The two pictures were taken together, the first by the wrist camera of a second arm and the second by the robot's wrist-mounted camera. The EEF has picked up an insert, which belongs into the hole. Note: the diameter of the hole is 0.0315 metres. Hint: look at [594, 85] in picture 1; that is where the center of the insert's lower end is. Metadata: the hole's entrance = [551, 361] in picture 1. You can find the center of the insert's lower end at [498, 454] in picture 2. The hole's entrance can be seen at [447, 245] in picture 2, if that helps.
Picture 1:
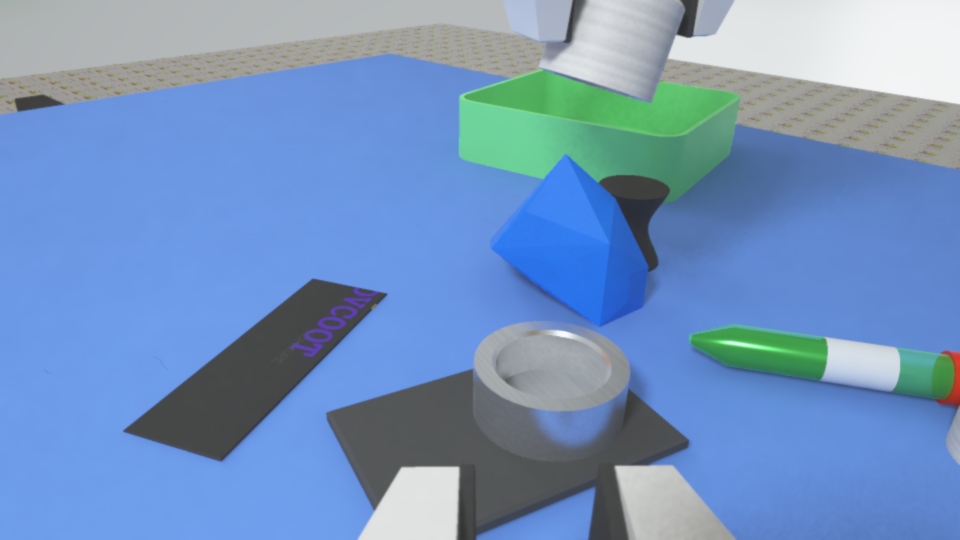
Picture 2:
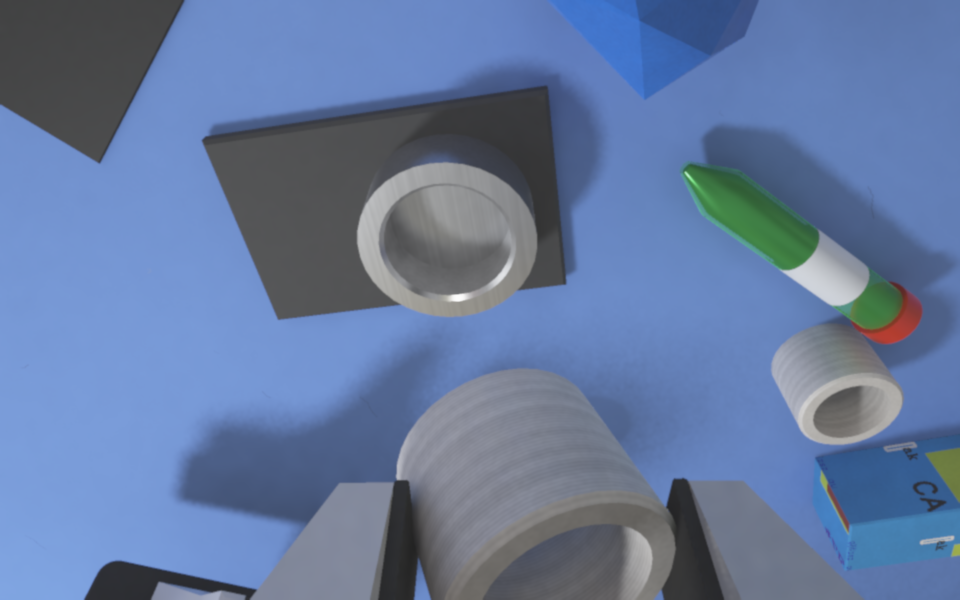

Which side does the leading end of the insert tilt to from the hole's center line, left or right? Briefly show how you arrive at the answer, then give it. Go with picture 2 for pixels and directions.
Leading end at [498, 454]
20 mm back along its center line: [555, 569]
If it were straight, that would be at [501, 586]
The difference has a component of 52.8 px right
At about 8.44 px/mm, that's 52.8 / 8.44 = 6.3 mm
Its rear end leans asin(6.3 / 20) = 18° that way, so its leading end points left
So: left
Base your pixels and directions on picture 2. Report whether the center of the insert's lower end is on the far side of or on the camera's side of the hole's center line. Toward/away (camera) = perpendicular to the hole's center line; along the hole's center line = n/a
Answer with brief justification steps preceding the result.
Picture 2: leading end at [498, 454], hole at [447, 245]
Picture 1: leading end at [594, 85], hole at [551, 361]
Let g be the gap along the axis, d the offset away from picture 2's camera, and s the offset to the right in picture 2
s ≈ 10.7 mm
In picture 2 it looks 28.9 mm out along the axis: 0.52 g + 0.85 d - 0.05 s = 28.9
In picture 1 it looks 69.7 mm out along the axis: 0.82 g - 0.51 d + 0.24 s = 69.7
Solving: g = 74.9 mm, d = -11.2 mm
So: camera's side
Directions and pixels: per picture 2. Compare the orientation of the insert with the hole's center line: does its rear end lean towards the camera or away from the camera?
towards
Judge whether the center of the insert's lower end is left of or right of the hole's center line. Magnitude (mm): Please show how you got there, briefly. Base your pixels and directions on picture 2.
Leading end at [498, 454], hole at [447, 245]
Gap along the axis ≈ 74.5 mm
Pushed straight in, it lands at [493, 207]
Its miss has a component of 44.5 px right
Scale that way ≈ 4.16 px/mm
Offset = 44.5 / 4.16 = 10.7 mm
So: right, 10.7 mm
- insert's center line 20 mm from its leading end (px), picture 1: [621, 3]
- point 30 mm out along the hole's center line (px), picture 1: [559, 267]
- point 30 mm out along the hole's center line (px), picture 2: [440, 321]
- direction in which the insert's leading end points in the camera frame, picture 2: [-0.32, -0.48, 0.82]
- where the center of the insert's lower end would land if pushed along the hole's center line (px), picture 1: [570, 335]
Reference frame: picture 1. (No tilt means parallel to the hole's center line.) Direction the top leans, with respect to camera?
Away from the camera.
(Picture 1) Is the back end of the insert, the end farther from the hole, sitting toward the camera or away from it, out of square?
Away from it
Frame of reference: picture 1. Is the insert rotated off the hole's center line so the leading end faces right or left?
left
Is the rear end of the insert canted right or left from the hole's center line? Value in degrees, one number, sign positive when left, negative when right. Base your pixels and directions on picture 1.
-14
